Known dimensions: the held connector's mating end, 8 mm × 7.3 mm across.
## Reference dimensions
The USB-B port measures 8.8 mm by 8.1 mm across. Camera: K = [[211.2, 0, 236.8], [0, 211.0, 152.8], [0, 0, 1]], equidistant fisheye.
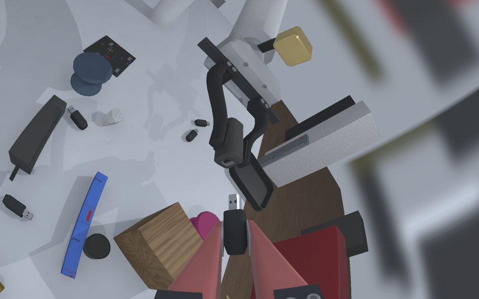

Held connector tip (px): (234, 196)
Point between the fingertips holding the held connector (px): (235, 228)
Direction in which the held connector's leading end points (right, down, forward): [-0.03, -0.83, 0.56]
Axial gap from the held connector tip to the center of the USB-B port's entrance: 27.3 mm
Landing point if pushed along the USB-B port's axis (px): (235, 162)
